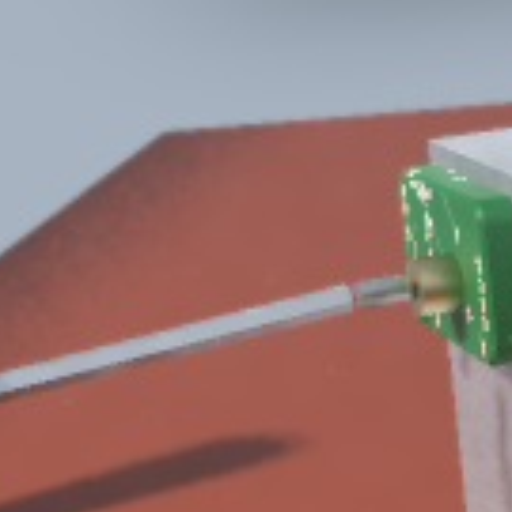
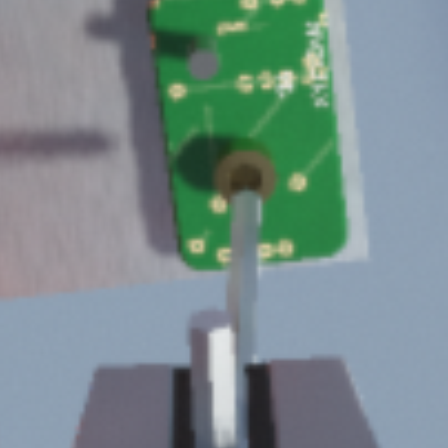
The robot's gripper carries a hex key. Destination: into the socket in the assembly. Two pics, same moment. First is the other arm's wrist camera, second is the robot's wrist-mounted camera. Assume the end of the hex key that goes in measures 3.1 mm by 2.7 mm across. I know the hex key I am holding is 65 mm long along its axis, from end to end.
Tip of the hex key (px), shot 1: [349, 297]
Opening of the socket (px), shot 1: [414, 287]
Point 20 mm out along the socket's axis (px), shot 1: [239, 315]
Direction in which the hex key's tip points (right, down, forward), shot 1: [0.91, -0.25, 0.34]
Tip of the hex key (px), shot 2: [247, 202]
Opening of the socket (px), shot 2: [245, 179]
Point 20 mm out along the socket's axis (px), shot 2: [250, 241]
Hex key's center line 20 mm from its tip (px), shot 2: [241, 298]
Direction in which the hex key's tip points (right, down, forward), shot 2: [0.06, -0.38, 0.92]
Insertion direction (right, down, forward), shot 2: [0.02, -0.25, 0.97]
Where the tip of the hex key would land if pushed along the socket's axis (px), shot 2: [245, 180]
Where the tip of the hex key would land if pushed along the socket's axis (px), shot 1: [414, 286]
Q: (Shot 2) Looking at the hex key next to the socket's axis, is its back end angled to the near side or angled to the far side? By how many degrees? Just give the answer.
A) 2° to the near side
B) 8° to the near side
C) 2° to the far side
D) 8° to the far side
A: D
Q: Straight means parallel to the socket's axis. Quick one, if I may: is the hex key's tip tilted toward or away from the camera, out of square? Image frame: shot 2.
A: Toward
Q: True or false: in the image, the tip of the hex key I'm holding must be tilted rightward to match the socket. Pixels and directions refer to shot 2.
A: False
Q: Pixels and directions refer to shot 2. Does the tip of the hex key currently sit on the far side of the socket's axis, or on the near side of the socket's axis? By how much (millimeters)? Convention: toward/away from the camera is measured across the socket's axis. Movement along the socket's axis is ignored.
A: 0.1 mm to the far side
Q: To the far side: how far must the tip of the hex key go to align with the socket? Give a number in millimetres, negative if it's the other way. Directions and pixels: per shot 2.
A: -0.1
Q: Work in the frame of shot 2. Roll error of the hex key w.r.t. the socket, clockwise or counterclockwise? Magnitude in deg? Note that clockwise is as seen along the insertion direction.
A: Can't tell exactly from this view: somewhere between 20° clockwise and 17° counterclockwise. A closer look or another angle would help.
